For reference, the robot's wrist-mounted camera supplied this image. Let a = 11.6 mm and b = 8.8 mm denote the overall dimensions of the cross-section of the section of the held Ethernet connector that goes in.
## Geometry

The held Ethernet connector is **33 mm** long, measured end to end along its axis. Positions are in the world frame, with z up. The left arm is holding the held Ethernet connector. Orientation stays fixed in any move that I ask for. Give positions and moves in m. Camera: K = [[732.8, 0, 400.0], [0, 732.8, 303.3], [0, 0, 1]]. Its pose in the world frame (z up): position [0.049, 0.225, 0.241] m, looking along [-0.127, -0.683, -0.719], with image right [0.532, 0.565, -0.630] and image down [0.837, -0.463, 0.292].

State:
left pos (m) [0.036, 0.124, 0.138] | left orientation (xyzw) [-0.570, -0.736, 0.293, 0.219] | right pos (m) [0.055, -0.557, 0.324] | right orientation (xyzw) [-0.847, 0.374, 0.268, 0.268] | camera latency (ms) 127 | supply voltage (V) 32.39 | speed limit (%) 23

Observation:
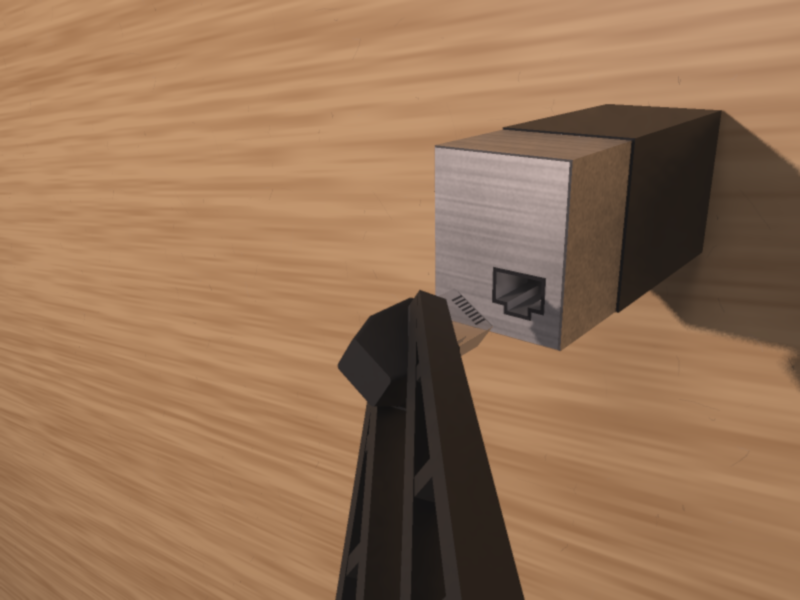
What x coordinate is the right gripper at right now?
0.055

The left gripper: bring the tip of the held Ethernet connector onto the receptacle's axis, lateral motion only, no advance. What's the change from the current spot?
[0.000, -0.001, 0.000]

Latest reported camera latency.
127 ms
